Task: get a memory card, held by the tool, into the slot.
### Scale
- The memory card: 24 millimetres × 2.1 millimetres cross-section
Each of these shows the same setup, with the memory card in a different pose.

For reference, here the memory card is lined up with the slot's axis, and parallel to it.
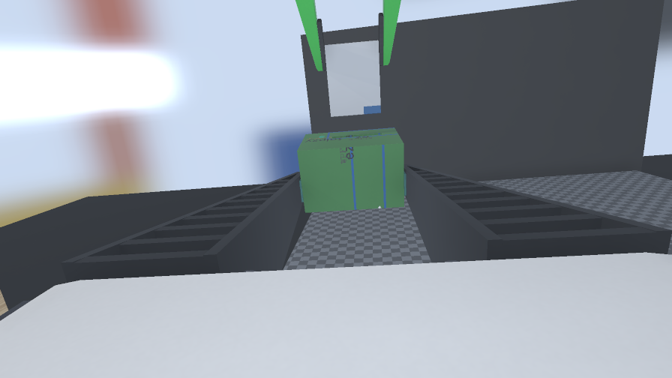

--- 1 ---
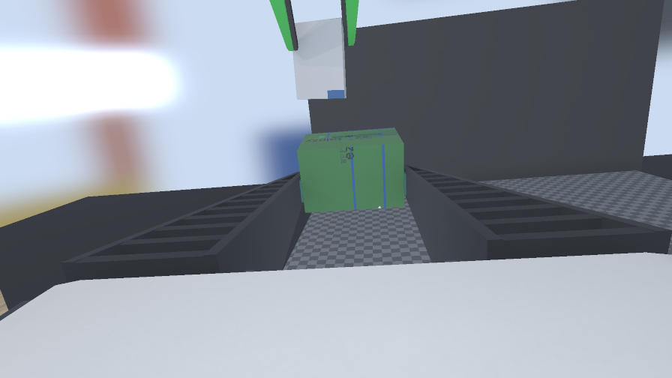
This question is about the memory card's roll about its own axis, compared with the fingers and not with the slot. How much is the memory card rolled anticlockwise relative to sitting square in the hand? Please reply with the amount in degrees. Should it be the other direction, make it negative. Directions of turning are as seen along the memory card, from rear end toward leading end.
-21
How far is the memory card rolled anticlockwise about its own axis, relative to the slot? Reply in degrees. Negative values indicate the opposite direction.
-21
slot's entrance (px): (357, 135)
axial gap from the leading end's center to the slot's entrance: 19.9 mm

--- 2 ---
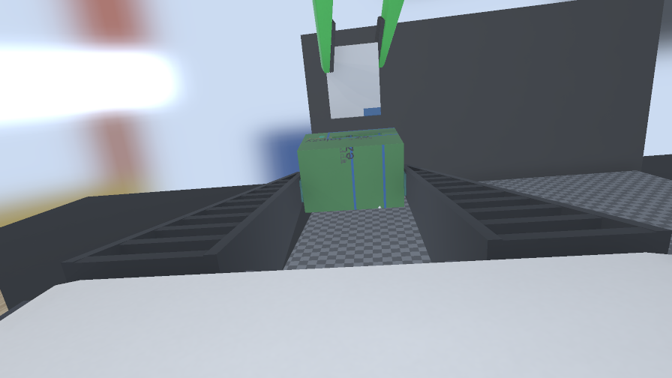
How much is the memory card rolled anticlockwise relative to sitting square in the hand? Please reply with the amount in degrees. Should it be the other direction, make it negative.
-21
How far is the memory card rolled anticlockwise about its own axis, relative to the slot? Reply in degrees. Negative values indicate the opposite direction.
-2
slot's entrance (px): (357, 135)
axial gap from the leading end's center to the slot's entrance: 9.3 mm

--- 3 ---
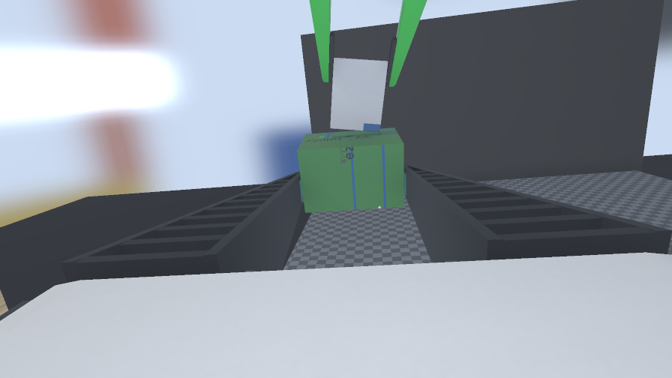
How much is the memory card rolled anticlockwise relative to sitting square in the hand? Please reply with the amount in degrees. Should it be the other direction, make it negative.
0
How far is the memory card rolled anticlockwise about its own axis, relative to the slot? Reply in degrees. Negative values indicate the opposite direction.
-1
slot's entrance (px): (357, 135)
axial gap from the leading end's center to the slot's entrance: 3.4 mm

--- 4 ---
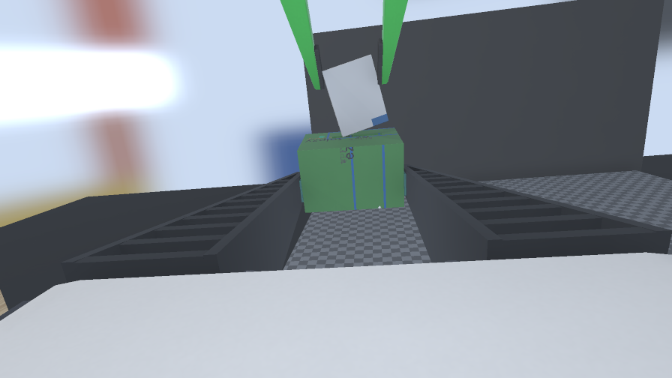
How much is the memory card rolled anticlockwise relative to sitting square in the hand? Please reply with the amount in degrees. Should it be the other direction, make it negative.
12
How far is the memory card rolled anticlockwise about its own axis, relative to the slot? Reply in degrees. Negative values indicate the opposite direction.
12
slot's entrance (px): (357, 135)
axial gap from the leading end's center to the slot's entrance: 2.8 mm

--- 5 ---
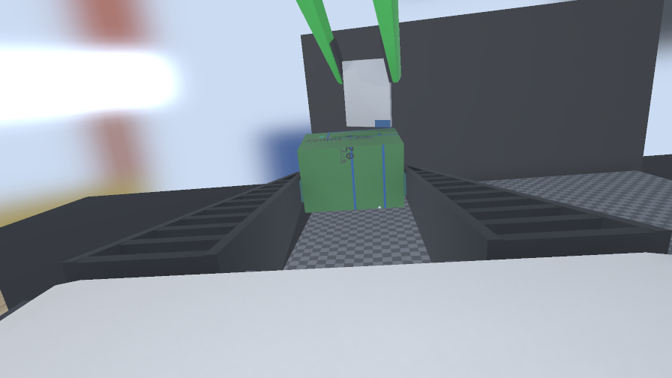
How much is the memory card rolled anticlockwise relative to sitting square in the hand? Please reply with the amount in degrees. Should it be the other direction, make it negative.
6
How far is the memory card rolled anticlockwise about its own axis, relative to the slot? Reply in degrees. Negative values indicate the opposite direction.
-26
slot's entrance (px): (357, 135)
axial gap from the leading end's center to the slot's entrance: 2.5 mm

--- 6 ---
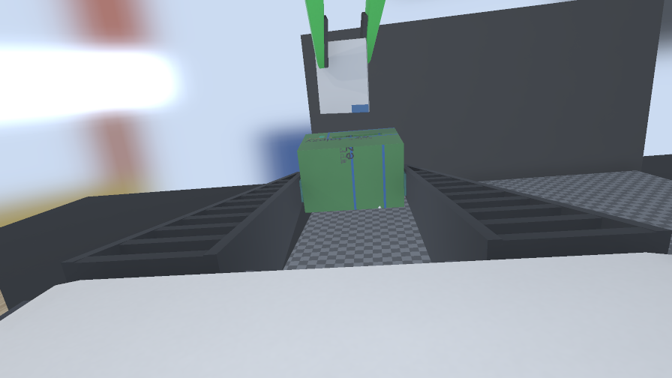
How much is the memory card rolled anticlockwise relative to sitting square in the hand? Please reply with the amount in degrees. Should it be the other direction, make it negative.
-29
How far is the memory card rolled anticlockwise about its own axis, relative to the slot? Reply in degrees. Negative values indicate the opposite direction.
-15
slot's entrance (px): (357, 135)
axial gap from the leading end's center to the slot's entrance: 11.6 mm

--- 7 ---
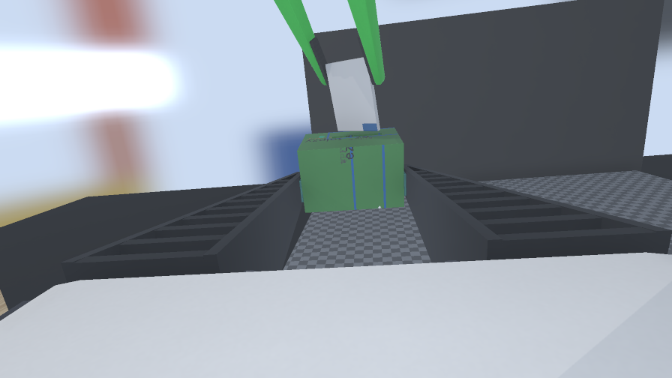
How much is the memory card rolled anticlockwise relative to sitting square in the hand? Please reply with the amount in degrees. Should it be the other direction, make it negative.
0
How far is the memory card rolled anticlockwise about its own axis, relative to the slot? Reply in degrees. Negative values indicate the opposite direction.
-39
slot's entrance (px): (357, 135)
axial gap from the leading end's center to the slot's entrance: 3.4 mm
